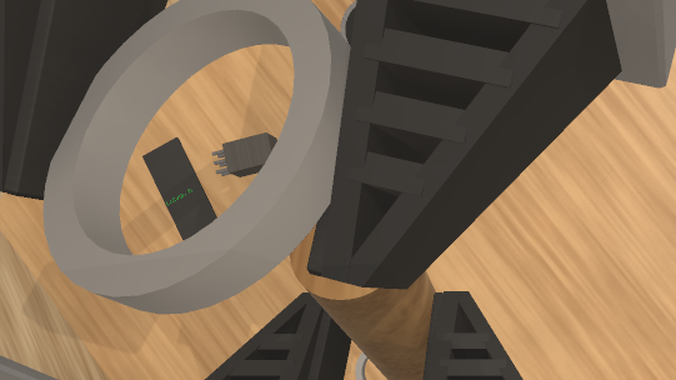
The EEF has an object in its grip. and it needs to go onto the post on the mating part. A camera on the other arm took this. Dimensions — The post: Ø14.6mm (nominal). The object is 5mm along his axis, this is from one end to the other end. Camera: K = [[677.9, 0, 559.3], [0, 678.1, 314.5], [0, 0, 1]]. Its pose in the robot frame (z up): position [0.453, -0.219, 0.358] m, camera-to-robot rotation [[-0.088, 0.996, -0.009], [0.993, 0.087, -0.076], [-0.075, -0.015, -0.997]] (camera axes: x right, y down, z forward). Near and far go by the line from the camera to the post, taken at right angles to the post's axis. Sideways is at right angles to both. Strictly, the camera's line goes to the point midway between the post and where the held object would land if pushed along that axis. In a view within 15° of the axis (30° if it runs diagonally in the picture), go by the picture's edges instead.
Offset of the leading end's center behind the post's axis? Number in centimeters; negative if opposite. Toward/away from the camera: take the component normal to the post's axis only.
-0.04
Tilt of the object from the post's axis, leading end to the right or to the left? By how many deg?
right, 16°
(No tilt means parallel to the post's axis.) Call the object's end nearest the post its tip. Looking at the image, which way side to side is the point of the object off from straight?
Right
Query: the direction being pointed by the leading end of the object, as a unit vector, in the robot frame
[0.29, 0.30, -0.91]
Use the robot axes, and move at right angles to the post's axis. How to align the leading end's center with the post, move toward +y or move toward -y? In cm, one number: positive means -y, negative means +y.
-0.32
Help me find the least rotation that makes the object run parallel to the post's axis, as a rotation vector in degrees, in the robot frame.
[-17, -4, -7]
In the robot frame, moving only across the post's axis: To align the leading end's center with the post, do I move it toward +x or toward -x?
-x
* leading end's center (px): (220,154)
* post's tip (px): (348,246)
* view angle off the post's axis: 34°
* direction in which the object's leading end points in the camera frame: [0.34, 0.33, 0.88]
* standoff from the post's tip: 2.39 cm
